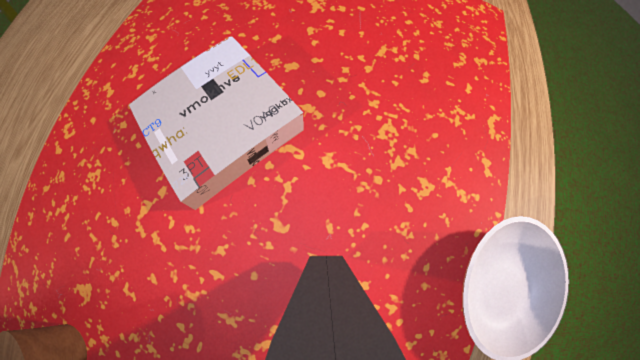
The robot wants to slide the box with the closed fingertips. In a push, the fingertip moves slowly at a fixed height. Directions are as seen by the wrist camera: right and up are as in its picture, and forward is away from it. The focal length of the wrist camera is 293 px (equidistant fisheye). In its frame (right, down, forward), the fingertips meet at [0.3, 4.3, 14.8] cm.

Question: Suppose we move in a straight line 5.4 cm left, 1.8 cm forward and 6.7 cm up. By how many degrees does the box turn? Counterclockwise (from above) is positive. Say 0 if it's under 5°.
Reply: 0

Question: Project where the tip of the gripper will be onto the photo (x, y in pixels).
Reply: [232, 137]

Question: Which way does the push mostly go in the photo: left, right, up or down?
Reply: up
